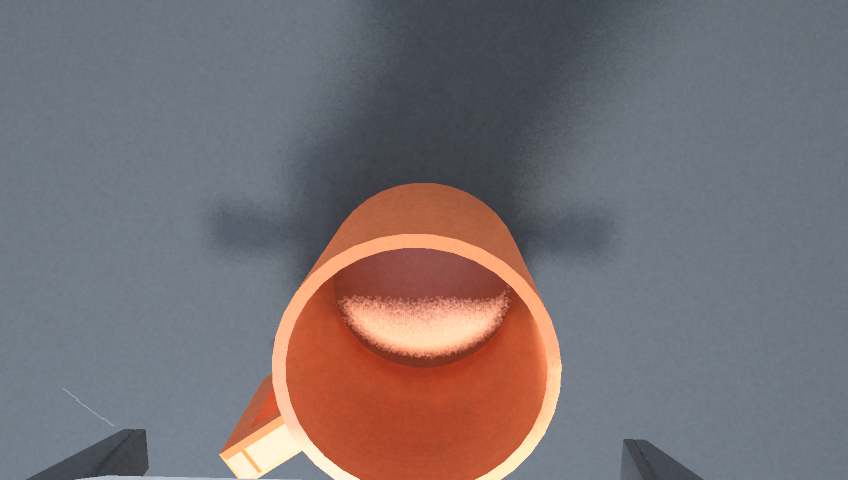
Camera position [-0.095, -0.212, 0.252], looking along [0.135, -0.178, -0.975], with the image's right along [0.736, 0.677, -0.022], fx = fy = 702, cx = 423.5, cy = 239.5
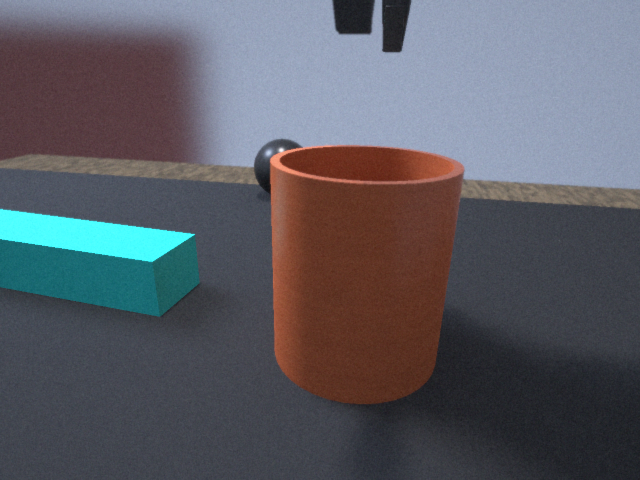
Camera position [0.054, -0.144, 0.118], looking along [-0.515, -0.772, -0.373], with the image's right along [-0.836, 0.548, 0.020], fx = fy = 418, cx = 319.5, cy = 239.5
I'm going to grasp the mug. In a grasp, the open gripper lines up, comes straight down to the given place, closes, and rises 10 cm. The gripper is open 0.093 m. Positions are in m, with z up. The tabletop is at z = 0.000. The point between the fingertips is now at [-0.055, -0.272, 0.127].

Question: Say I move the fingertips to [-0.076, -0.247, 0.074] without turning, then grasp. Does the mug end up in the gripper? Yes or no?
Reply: No

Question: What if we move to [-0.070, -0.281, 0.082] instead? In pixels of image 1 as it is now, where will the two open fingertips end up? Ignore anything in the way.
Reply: [152, 348] and [510, 355]

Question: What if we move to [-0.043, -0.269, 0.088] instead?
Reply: [254, 392] and [623, 399]

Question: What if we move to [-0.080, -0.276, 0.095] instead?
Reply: [110, 324] and [500, 331]

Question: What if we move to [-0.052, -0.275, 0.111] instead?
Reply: [176, 430] and [599, 439]

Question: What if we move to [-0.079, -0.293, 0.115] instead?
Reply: [23, 414] and [455, 422]

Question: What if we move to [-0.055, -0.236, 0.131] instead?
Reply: [256, 331] and [768, 340]
